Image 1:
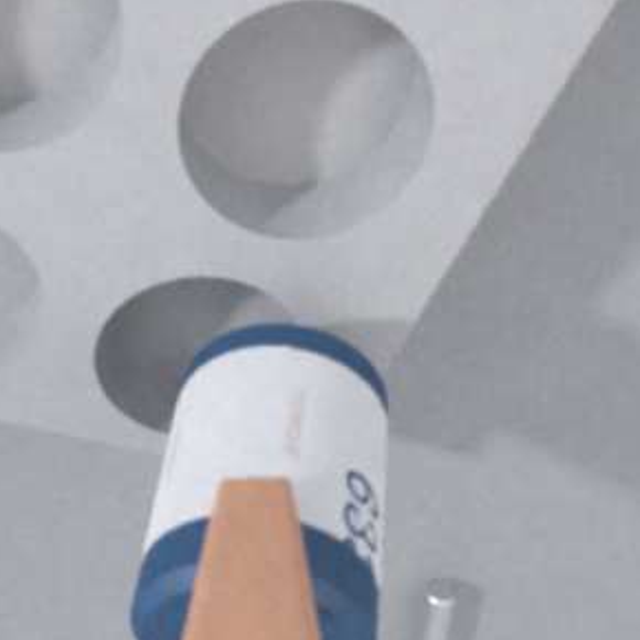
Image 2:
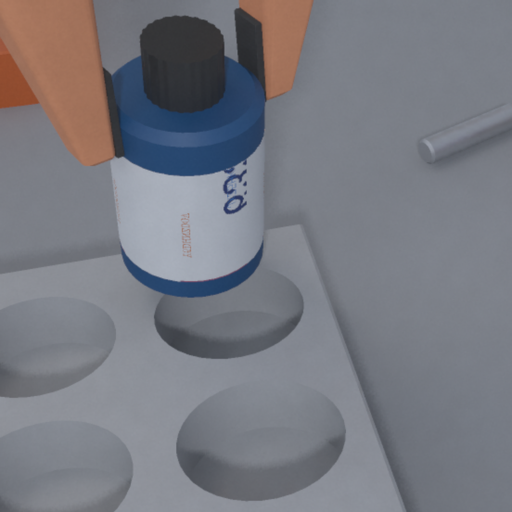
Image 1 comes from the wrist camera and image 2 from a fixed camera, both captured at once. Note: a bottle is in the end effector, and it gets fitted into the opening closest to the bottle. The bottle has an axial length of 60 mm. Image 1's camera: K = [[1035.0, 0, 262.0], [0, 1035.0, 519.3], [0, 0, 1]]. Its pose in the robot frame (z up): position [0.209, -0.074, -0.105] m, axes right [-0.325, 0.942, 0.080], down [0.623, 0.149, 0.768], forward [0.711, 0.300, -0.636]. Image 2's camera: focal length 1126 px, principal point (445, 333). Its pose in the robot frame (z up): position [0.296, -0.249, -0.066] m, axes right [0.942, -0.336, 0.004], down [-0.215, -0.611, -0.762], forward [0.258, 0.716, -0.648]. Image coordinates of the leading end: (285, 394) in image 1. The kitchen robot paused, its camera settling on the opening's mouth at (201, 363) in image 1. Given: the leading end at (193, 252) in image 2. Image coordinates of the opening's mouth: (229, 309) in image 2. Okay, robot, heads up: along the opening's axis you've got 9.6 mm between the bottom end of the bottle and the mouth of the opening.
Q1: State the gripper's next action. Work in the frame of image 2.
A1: Tilt the bottle's tail end 4.9 degrees left and 9.7 degrees away from the camera, pivoting on its leading end. Move the bottle 6.2 mm right and 11.7 mm towards the camera. Then push it straight in.
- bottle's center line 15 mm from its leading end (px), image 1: (276, 463)
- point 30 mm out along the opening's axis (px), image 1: (209, 499)
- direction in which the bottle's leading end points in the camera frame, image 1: [0.11, -0.77, 0.63]
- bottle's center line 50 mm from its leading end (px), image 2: (184, 80)
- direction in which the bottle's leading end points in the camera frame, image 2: [-0.13, 0.66, 0.74]
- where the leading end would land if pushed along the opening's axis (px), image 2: (198, 284)
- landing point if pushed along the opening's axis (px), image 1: (280, 355)
